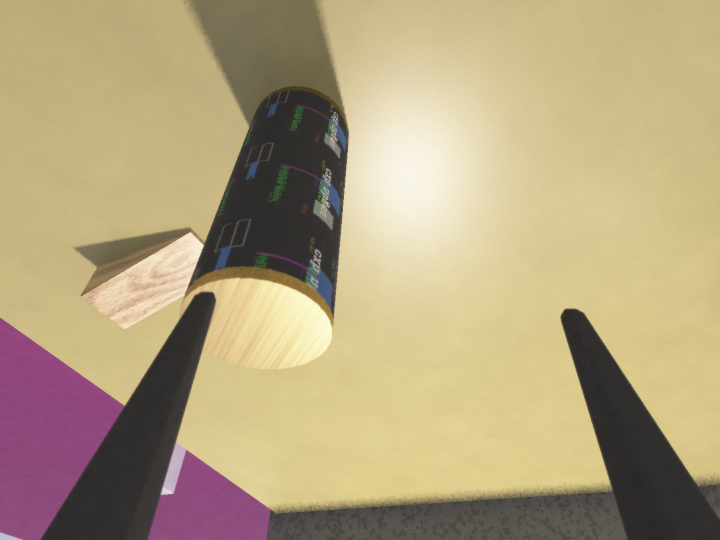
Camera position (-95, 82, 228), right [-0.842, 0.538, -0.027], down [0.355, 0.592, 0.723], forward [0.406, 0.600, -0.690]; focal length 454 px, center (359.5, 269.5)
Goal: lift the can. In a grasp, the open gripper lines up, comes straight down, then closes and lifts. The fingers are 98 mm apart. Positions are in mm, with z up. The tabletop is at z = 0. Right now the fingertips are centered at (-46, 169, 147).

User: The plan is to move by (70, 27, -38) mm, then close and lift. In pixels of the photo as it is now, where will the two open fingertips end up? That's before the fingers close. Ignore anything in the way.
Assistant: (168, 317) and (392, 328)

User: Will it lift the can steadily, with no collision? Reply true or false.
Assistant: false
